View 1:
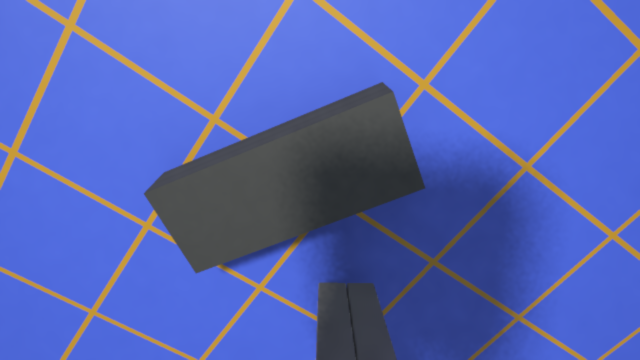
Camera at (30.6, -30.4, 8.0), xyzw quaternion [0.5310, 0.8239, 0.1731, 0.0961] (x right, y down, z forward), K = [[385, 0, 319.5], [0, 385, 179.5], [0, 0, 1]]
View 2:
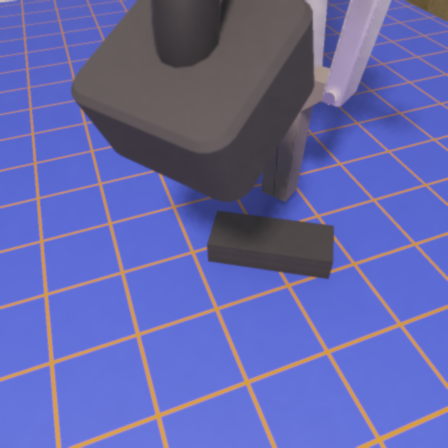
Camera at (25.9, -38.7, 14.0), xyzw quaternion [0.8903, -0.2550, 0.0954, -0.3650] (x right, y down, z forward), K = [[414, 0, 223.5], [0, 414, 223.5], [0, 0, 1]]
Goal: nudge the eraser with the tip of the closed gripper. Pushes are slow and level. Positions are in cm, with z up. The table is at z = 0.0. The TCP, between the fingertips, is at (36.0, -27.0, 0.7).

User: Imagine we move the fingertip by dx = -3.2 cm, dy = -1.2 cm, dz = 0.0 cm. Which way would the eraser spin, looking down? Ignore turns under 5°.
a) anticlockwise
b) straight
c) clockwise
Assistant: a
